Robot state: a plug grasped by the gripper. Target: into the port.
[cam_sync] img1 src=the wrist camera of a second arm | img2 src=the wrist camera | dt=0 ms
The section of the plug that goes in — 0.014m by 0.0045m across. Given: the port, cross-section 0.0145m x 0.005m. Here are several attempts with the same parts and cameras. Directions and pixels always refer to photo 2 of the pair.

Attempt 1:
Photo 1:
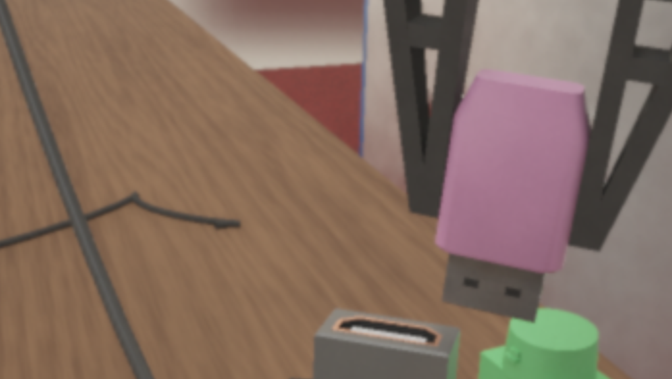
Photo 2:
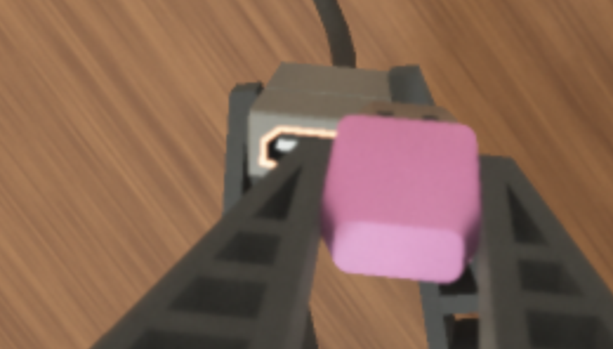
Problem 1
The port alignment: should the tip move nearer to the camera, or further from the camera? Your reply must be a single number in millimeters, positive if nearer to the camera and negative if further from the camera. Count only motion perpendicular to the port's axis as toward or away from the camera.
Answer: -11.3
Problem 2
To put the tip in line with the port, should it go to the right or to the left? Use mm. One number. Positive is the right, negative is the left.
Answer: -10.7
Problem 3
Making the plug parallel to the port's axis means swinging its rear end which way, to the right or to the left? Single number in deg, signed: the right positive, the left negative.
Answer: -5
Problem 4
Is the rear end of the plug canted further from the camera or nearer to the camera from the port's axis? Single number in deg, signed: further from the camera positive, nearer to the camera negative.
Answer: 3
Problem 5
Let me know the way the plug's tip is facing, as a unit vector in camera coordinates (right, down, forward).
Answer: [0.11, -0.27, 0.96]

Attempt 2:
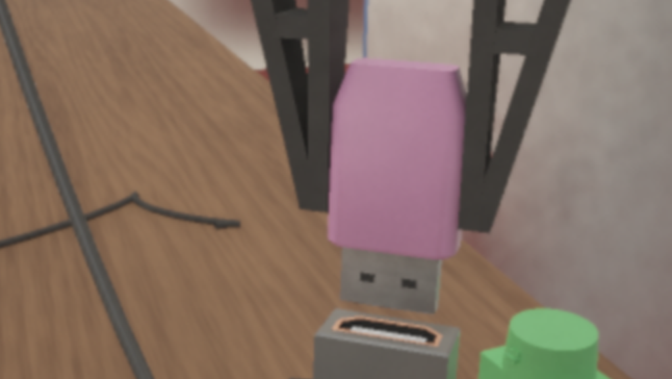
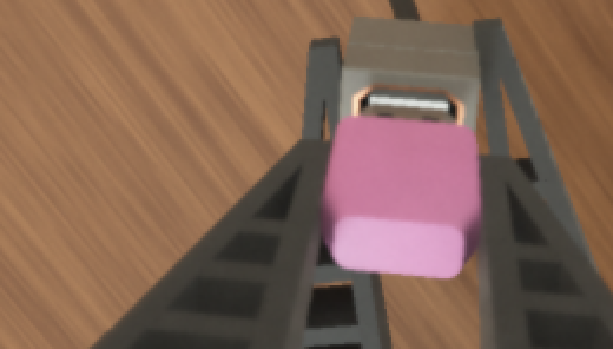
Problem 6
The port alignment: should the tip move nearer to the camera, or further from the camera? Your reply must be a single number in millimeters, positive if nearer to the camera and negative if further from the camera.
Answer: 0.1
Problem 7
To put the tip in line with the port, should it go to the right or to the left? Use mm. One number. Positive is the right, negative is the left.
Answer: 0.0
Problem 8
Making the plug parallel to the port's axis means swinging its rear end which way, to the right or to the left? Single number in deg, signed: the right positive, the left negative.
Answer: 0
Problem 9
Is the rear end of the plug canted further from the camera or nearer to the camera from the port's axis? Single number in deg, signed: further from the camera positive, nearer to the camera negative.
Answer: 0
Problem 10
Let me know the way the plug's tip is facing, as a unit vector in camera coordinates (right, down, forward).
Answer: [0.11, -0.25, 0.96]

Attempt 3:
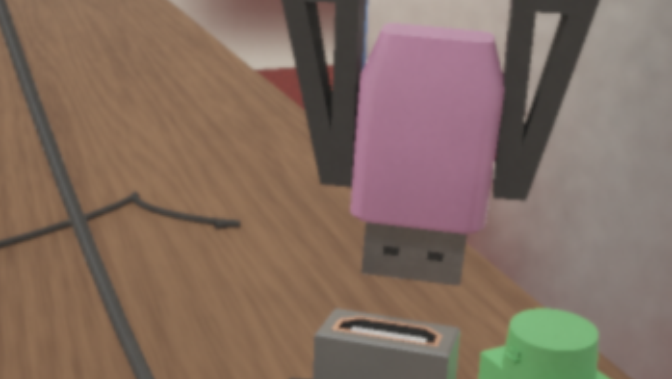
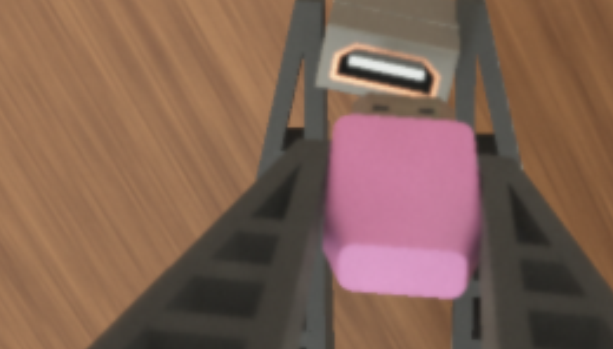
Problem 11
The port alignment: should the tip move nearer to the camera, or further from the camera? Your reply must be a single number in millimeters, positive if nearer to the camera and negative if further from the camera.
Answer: 1.3
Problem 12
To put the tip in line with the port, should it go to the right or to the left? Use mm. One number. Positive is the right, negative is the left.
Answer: -2.9
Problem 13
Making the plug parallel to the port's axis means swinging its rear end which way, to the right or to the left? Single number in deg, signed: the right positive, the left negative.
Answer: -2
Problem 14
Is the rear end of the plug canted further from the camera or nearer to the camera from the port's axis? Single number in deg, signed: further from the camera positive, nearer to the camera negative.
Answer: 7
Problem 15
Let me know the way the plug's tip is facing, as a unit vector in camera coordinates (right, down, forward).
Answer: [0.08, -0.39, 0.92]
